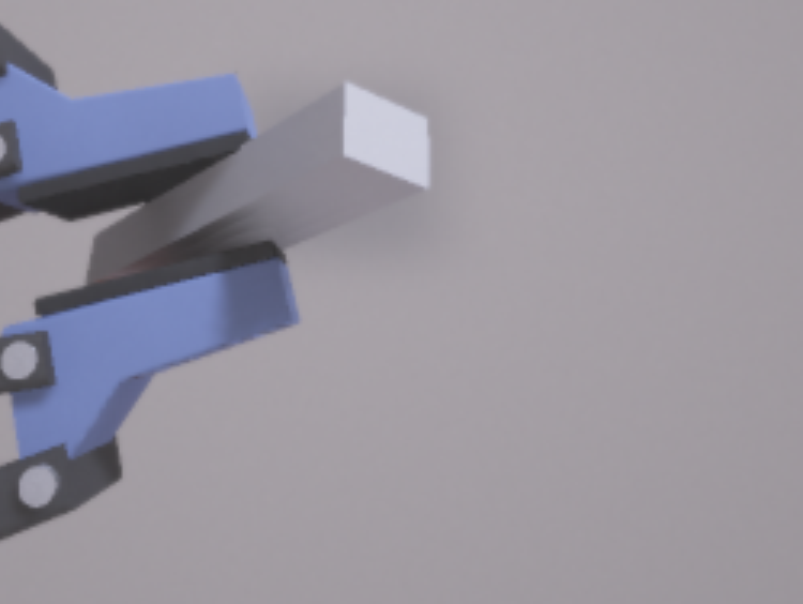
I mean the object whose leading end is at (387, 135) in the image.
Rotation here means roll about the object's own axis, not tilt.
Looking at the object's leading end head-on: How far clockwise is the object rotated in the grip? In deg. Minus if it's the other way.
22
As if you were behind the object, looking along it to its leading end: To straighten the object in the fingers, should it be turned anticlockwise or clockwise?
clockwise
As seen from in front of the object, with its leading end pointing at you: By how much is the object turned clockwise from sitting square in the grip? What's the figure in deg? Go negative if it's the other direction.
22
